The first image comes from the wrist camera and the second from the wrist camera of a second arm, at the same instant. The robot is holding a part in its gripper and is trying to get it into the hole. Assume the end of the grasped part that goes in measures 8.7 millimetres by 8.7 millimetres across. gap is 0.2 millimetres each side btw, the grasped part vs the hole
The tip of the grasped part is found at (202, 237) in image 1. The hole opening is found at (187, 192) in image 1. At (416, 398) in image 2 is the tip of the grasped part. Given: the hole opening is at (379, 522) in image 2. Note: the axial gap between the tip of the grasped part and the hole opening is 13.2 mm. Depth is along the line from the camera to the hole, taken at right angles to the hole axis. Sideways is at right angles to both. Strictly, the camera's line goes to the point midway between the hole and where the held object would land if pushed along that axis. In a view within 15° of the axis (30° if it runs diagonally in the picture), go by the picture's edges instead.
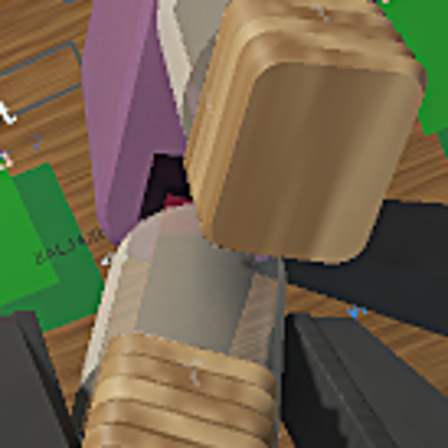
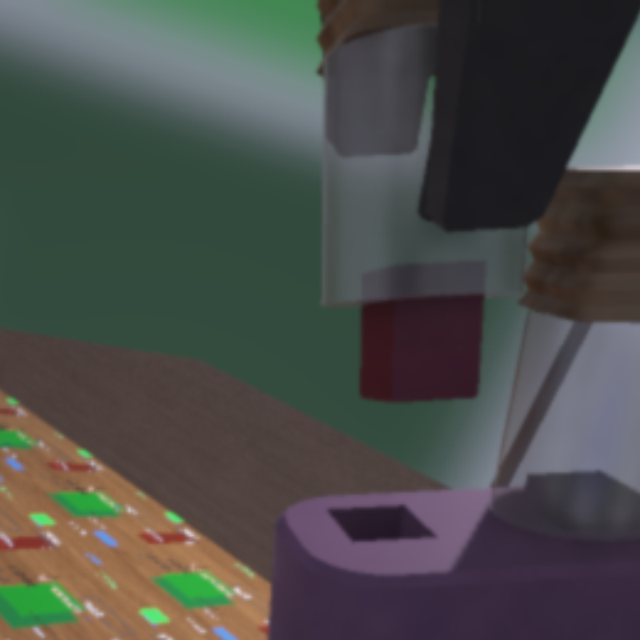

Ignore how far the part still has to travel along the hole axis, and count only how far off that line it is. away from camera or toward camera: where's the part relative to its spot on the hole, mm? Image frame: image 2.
away from camera, 1.5 mm
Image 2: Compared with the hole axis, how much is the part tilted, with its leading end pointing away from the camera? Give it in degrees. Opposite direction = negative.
-10
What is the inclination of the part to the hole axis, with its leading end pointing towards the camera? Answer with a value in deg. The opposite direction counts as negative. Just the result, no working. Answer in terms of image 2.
10
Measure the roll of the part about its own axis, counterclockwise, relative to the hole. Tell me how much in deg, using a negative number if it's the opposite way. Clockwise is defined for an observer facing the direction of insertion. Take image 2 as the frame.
0
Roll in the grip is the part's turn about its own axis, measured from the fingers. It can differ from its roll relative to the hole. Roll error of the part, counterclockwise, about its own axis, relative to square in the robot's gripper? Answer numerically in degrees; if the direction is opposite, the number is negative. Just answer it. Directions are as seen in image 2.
0
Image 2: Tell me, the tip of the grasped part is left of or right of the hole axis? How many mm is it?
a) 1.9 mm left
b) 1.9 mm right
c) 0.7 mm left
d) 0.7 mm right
b
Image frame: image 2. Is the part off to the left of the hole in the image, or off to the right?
It's off to the right.
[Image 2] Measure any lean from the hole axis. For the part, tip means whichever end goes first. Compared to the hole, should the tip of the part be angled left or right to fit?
Left.
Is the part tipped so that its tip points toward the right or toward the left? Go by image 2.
Its tip points toward the right.
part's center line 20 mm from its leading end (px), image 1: (183, 354)
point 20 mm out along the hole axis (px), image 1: (212, 295)
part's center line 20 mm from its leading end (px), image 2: (424, 183)
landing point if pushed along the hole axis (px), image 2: (398, 519)
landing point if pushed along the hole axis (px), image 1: (186, 173)
